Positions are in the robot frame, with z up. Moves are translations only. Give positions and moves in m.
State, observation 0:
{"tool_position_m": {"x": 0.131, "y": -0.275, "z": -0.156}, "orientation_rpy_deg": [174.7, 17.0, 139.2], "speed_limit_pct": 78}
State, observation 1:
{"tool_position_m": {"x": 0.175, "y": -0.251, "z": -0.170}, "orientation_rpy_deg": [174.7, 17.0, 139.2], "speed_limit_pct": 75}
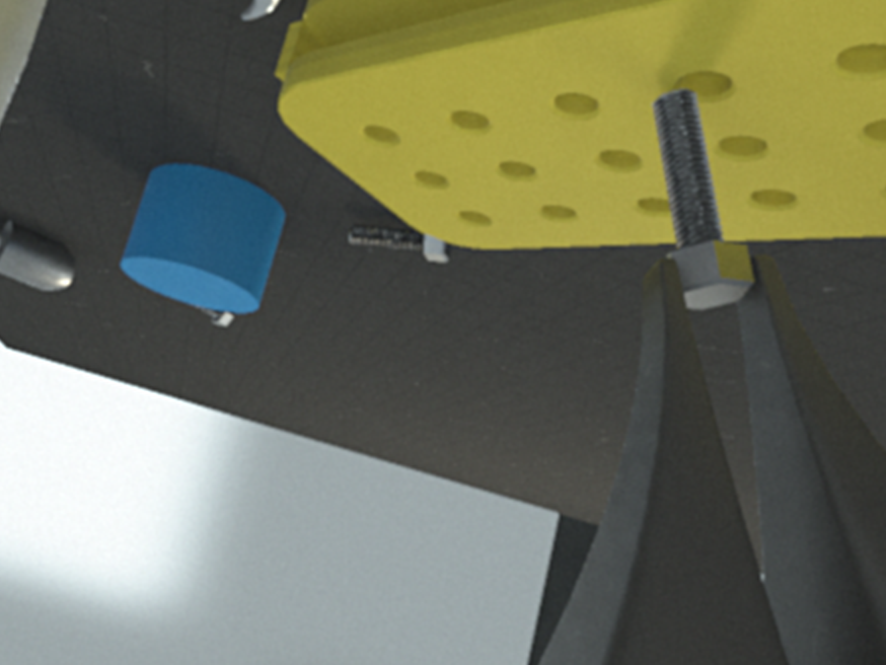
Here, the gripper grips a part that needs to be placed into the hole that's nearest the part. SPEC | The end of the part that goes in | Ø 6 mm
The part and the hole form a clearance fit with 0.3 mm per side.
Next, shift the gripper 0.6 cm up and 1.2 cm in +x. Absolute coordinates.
{"x": 0.187, "y": -0.251, "z": -0.164}
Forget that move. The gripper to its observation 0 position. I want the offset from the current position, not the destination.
{"x": -0.044, "y": -0.024, "z": 0.014}
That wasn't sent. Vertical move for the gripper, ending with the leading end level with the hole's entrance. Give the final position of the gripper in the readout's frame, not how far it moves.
{"x": 0.175, "y": -0.251, "z": -0.171}
